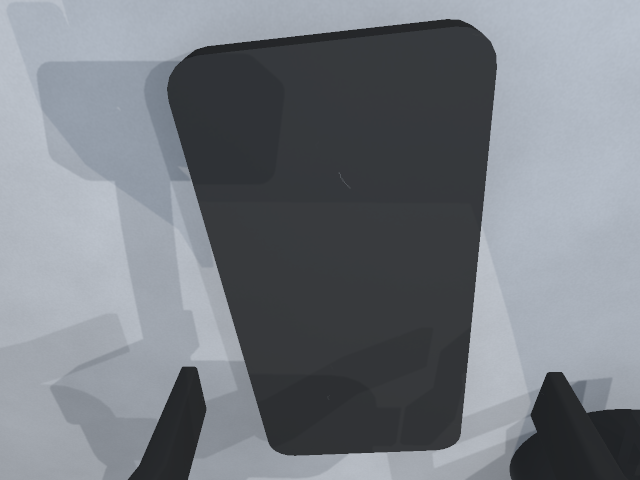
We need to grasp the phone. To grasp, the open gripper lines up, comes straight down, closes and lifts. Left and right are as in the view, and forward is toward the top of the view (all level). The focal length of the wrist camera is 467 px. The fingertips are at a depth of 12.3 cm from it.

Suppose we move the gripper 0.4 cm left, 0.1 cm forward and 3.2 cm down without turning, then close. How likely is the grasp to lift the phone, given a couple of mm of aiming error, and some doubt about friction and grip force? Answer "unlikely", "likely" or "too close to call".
too close to call
